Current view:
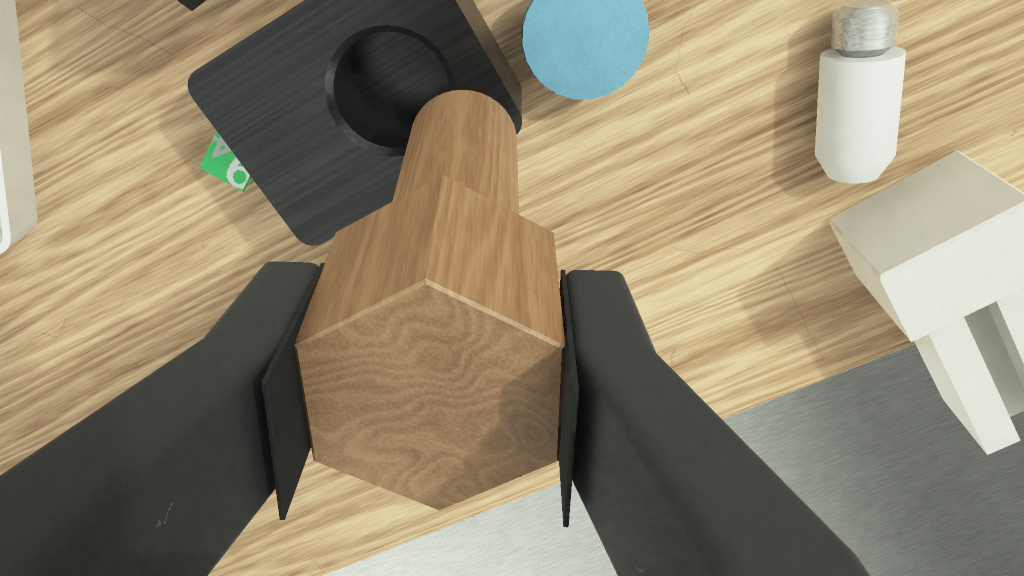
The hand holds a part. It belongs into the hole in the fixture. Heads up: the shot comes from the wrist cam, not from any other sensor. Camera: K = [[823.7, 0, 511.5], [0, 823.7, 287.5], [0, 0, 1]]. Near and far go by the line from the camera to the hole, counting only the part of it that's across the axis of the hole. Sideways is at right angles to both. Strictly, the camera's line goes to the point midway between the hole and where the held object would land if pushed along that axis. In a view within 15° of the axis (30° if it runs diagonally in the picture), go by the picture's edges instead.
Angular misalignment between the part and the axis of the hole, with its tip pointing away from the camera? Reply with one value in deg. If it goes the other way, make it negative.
-4
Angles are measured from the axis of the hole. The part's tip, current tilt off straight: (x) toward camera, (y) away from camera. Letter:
x
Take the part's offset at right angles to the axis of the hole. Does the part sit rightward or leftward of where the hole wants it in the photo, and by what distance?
Rightward, 22 mm
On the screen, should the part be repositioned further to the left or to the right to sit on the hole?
It should be repositioned further to the left.
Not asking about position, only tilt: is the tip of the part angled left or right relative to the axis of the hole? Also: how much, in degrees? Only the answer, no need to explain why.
3° left
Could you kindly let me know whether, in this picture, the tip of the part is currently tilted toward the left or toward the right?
The tip is tilted toward the left.
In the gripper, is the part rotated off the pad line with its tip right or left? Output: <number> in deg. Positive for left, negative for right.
1
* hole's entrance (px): (390,93)
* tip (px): (463,141)
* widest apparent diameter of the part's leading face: 106 px
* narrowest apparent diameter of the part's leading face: 99 px
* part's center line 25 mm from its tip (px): (459,183)
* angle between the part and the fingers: 5°
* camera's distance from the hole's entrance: 23.3 cm
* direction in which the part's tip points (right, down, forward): [-0.01, -0.53, 0.85]
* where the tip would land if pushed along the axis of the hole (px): (468,119)
